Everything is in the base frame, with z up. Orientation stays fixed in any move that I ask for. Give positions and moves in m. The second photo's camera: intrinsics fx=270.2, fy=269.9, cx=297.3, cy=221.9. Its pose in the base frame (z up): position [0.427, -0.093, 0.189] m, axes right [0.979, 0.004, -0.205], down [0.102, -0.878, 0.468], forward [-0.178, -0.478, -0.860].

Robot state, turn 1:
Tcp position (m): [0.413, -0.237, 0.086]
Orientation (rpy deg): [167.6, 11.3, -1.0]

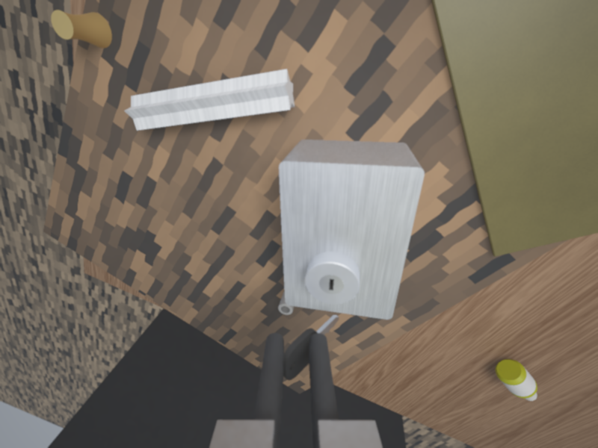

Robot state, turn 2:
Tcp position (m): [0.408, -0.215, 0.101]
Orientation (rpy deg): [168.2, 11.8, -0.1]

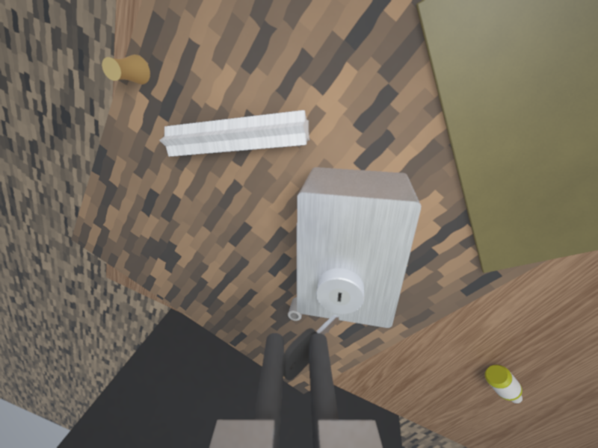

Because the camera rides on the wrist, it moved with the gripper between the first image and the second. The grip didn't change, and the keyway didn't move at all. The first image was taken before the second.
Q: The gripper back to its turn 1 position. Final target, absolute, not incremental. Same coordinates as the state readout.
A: [0.413, -0.237, 0.086]
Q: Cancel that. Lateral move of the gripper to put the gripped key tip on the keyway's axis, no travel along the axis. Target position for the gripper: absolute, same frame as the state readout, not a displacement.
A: [0.408, -0.215, 0.101]
